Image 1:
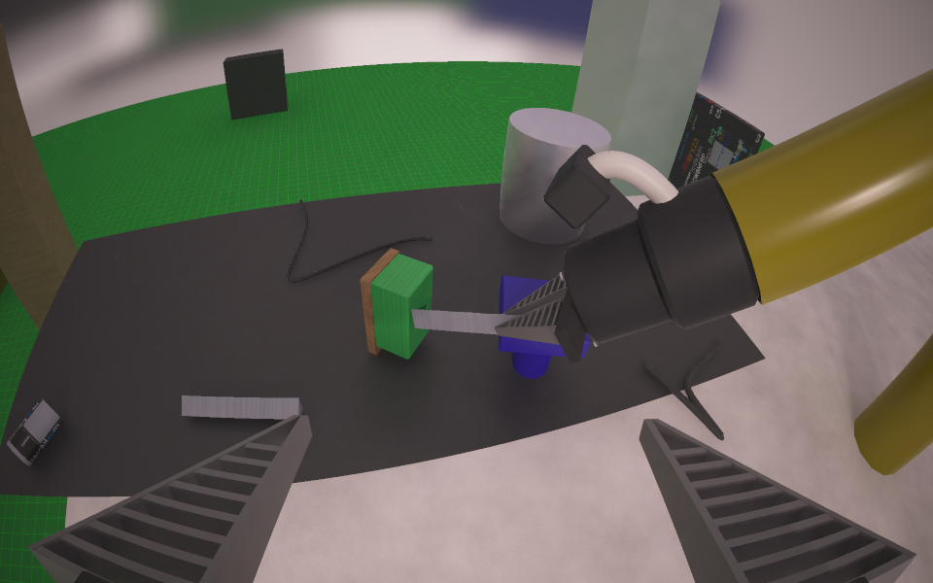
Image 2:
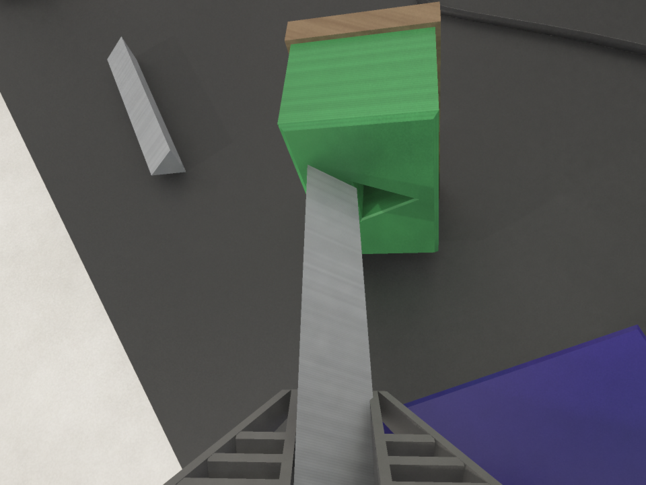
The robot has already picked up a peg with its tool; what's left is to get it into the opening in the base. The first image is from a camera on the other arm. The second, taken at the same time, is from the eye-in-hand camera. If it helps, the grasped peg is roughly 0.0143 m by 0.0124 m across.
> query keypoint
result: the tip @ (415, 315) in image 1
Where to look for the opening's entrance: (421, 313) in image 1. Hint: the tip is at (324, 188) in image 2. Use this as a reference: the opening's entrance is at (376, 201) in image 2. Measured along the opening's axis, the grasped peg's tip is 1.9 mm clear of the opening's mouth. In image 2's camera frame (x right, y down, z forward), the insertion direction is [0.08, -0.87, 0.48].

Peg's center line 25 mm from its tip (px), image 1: (451, 318)
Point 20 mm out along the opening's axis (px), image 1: (447, 323)
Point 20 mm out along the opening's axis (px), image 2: (374, 268)
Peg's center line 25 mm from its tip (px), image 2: (324, 259)
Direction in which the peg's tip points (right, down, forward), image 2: [0.00, -0.70, 0.72]
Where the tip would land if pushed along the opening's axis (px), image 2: (324, 181)
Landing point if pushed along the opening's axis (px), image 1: (413, 314)

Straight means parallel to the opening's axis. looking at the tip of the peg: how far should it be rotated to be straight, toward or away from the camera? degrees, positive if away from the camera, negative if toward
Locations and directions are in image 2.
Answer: -17°

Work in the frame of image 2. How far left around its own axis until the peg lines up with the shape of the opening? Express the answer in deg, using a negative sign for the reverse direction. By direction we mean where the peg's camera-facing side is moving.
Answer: 11

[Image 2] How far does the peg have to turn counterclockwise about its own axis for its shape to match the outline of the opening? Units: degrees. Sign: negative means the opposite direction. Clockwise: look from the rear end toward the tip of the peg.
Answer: 11

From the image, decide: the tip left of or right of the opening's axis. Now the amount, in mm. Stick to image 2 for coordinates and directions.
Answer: 13.8 mm left

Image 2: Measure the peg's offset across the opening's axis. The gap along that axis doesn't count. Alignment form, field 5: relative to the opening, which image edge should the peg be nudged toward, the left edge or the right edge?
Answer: Right edge

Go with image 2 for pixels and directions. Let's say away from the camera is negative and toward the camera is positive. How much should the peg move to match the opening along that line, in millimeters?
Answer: -7.5 mm

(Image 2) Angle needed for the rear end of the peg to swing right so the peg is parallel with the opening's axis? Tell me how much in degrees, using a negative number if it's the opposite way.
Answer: -5

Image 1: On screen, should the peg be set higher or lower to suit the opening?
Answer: higher

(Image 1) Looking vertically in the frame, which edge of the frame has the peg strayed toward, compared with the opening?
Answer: The bottom edge

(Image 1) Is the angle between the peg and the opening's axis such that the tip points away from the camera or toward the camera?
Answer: Away
